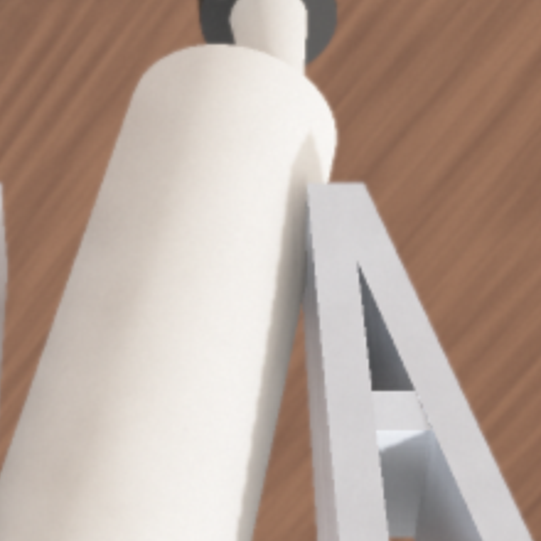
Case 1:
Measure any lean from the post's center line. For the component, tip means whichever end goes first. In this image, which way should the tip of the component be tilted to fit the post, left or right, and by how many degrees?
Left, 13 degrees
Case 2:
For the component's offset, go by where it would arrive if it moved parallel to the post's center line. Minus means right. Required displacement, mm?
-3 mm
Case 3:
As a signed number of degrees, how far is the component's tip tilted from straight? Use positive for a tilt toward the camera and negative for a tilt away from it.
+4°
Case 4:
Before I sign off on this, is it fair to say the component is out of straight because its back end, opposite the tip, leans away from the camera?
Yes
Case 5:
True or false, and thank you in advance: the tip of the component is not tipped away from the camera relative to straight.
True
